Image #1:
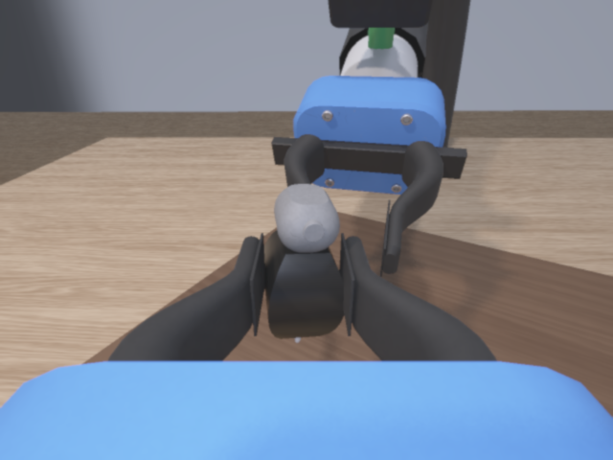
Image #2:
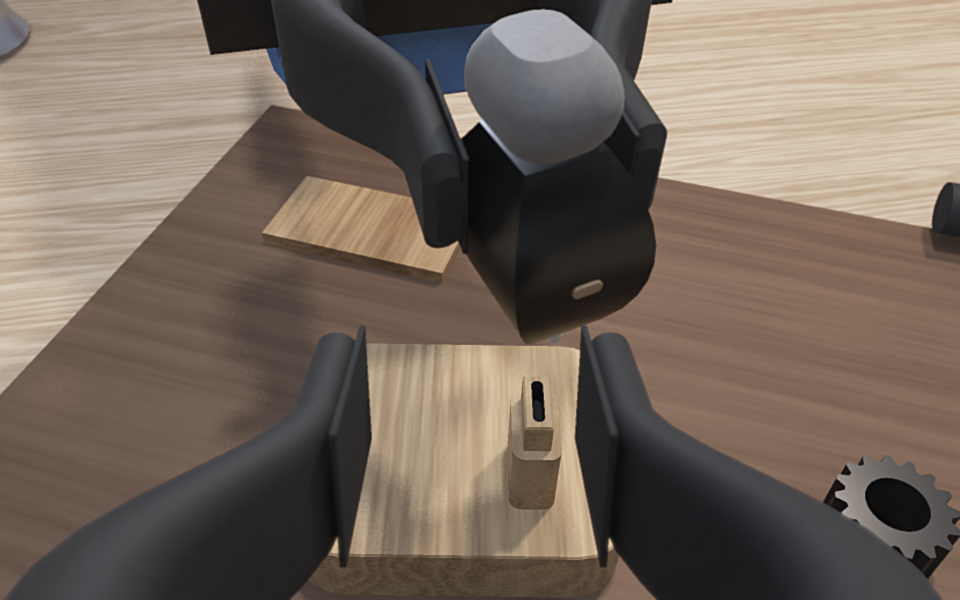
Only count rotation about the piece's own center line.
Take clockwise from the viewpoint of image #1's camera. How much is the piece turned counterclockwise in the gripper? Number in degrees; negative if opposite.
9

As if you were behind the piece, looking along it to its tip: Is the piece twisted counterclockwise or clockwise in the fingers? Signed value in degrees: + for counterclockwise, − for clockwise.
9

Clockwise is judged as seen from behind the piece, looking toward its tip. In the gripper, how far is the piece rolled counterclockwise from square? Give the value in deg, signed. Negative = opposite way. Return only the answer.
9
